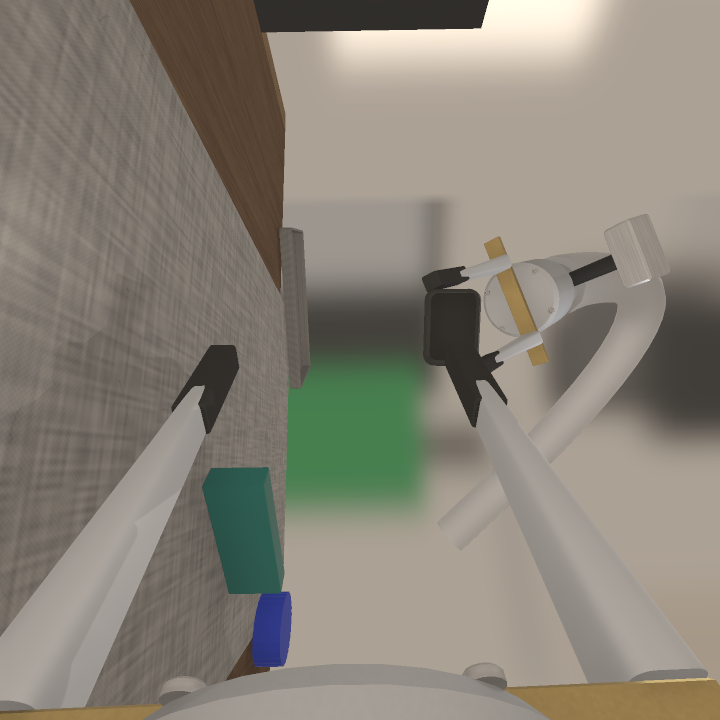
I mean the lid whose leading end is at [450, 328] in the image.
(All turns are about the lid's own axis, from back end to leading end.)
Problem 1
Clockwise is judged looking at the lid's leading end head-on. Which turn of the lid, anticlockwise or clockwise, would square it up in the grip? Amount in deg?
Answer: 24° anticlockwise

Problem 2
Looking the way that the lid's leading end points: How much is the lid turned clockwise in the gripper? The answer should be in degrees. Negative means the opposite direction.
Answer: -24

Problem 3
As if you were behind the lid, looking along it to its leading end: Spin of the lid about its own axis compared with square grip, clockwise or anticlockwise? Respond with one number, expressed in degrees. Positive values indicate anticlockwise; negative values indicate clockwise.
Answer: 24

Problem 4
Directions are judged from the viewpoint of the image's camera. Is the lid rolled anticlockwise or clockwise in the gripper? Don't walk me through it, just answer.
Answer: Clockwise
